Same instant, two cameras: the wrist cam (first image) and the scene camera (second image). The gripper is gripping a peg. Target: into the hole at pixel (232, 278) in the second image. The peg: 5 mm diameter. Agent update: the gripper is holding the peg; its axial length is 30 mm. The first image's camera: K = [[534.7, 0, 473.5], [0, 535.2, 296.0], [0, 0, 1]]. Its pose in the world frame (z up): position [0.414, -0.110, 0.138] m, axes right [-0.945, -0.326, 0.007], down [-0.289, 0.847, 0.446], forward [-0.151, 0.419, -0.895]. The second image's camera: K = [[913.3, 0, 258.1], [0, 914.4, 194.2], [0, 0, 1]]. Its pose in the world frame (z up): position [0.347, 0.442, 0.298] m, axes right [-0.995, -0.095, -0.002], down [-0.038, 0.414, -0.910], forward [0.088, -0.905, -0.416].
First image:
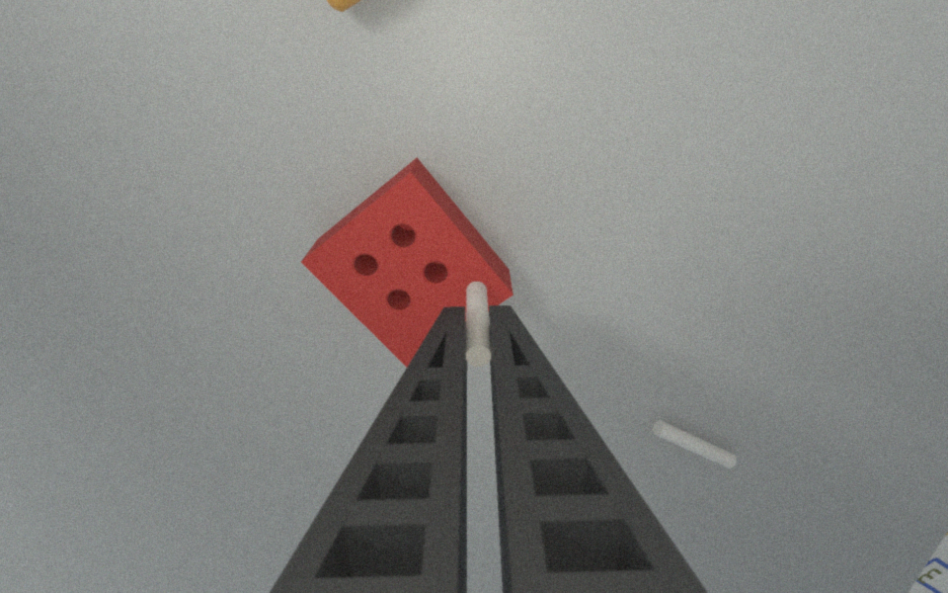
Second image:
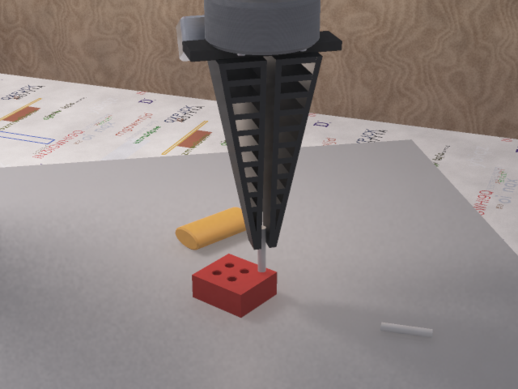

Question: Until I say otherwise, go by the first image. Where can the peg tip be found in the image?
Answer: (476, 290)
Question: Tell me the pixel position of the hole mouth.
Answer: (398, 300)
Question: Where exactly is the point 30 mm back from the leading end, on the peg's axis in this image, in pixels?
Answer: (478, 356)
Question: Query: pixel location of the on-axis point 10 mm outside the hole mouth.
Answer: (393, 320)
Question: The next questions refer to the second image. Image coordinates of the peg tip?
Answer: (261, 270)
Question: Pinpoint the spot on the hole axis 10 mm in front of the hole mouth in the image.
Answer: (231, 264)
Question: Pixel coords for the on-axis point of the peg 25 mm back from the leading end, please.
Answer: (261, 234)
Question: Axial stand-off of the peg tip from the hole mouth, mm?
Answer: 1.3 mm
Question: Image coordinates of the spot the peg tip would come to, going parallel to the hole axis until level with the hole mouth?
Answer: (261, 272)
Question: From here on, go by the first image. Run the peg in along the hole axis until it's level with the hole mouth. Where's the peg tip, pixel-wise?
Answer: (476, 288)
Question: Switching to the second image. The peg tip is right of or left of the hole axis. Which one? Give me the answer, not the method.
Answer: Right
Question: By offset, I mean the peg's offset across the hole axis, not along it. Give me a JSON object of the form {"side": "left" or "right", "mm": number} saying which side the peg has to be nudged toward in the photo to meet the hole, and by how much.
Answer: {"side": "left", "mm": 18.5}
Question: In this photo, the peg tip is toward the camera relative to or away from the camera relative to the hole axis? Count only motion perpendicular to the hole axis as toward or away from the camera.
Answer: Away
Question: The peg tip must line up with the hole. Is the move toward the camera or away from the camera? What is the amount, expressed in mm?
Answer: Toward, 7.7 mm
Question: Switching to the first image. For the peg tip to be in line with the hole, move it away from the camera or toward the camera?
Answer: Away
